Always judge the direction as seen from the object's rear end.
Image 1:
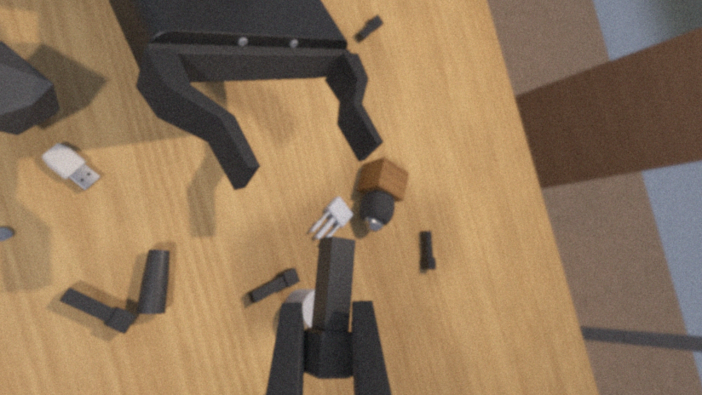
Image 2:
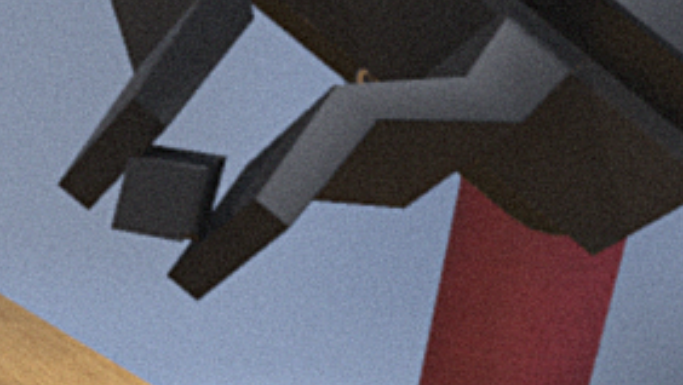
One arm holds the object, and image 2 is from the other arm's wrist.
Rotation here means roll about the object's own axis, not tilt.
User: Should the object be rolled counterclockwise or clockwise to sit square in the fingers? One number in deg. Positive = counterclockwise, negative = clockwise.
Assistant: 29.1
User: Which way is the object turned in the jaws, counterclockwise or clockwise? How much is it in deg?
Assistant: clockwise, 29.1°
